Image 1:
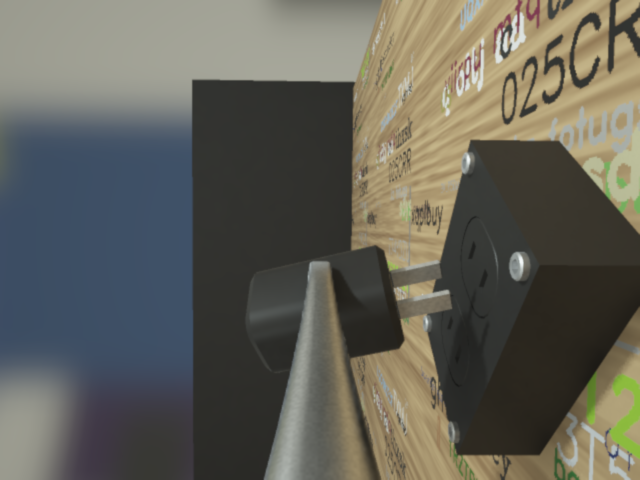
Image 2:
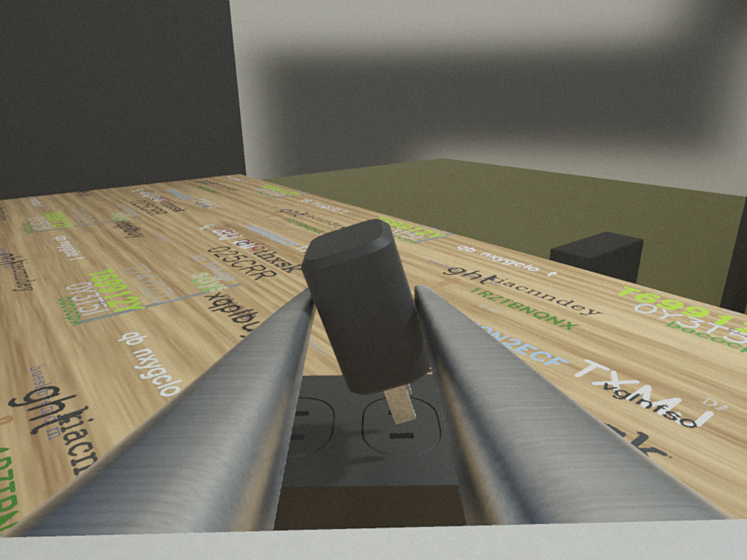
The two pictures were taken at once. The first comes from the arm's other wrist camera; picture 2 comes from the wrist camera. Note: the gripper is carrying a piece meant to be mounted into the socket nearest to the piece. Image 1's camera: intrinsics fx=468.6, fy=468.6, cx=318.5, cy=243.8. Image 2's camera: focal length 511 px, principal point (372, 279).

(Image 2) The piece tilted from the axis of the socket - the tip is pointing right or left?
Right
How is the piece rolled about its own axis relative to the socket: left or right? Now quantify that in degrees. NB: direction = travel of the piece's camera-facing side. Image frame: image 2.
Right, 1°
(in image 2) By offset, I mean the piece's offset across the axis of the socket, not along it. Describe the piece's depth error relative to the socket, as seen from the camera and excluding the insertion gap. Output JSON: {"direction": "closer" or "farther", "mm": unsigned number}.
{"direction": "closer", "mm": 8}
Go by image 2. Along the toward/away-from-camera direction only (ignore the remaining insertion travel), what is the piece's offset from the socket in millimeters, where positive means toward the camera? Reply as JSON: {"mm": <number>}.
{"mm": 8}
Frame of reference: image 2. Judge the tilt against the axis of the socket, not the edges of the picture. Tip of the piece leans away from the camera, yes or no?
Yes
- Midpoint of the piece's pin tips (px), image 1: (446, 283)
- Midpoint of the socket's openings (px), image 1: (477, 266)
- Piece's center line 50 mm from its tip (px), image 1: (282, 318)
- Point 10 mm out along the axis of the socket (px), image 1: (444, 266)
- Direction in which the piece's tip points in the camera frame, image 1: [0.96, -0.23, -0.15]
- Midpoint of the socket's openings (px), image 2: (400, 423)
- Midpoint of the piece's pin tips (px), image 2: (404, 408)
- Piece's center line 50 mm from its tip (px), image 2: (352, 261)
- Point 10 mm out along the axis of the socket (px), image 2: (400, 397)
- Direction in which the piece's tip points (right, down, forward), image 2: [0.30, 0.89, 0.35]
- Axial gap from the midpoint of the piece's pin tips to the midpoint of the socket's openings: 11 mm
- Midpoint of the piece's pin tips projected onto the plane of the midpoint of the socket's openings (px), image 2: (404, 439)
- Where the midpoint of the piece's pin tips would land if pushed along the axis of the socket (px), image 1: (485, 283)
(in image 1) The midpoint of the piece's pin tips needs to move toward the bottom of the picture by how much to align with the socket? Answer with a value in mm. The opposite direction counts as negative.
-5
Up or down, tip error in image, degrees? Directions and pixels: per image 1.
Up 13°
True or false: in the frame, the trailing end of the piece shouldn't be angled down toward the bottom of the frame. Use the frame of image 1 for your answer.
True
